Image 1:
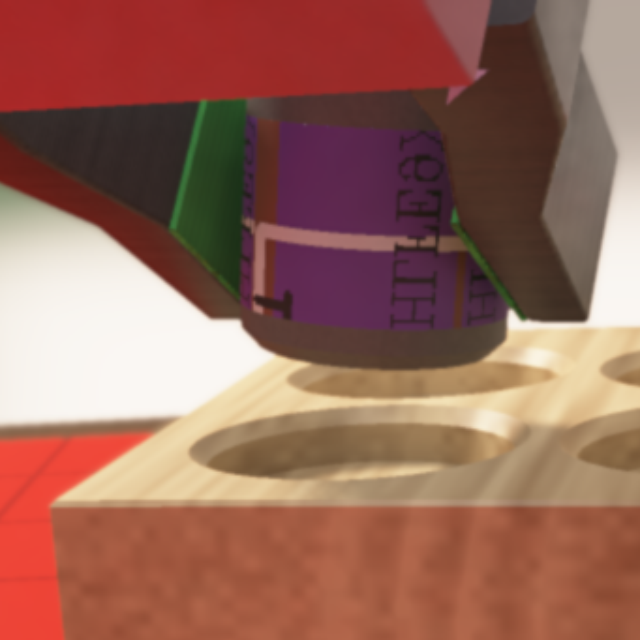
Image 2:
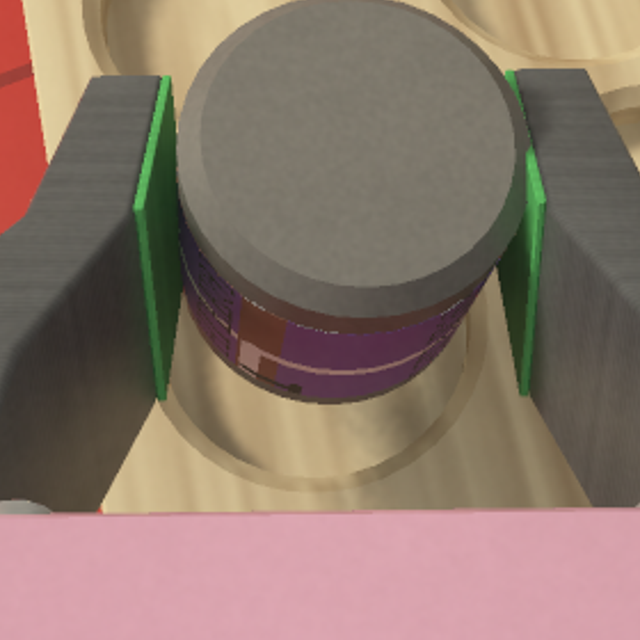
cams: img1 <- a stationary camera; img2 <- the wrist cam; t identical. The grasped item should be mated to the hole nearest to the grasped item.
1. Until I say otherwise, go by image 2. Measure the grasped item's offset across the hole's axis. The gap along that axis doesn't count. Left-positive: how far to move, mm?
1.6 mm
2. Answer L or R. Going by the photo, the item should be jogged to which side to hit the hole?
L
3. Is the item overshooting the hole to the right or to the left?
right
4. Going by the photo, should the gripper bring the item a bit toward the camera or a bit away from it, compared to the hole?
A bit toward the camera, 2.0 mm.
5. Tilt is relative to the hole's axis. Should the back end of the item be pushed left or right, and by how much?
Left, 6°
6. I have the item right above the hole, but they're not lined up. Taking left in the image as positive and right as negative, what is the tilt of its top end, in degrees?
-6°
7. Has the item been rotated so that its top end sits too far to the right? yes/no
yes
